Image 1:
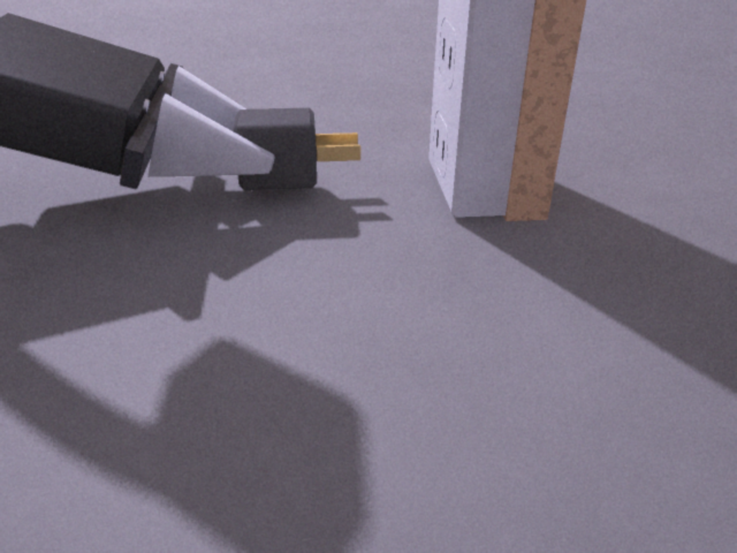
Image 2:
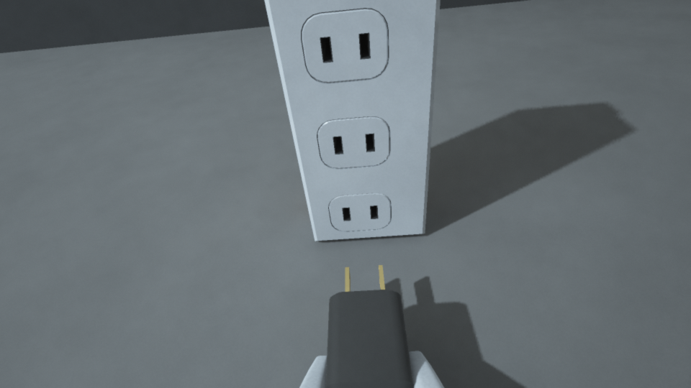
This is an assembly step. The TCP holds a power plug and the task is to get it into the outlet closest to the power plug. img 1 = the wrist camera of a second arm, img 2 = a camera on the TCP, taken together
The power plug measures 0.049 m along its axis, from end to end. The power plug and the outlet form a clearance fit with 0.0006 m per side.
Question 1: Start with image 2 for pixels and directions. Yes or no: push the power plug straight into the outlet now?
Yes. It's lined up and straight, so push it straight in.
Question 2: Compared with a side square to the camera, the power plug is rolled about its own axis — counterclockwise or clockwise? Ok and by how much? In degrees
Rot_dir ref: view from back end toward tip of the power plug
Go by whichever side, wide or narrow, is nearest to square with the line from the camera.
1.5° counterclockwise
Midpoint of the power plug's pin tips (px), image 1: (359, 146)
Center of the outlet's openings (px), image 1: (440, 144)
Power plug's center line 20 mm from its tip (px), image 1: (310, 147)
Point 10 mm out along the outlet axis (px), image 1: (416, 145)
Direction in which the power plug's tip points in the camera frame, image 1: [1.00, -0.05, 0.08]
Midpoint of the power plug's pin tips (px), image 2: (364, 270)
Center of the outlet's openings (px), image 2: (360, 213)
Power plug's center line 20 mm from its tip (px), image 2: (366, 317)
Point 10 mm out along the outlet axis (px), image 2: (361, 228)
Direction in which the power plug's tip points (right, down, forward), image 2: [0.00, -0.63, 0.78]
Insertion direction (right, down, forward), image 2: [0.00, -0.63, 0.78]
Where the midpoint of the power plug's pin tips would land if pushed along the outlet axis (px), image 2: (361, 212)
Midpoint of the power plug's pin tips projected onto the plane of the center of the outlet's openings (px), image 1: (440, 144)
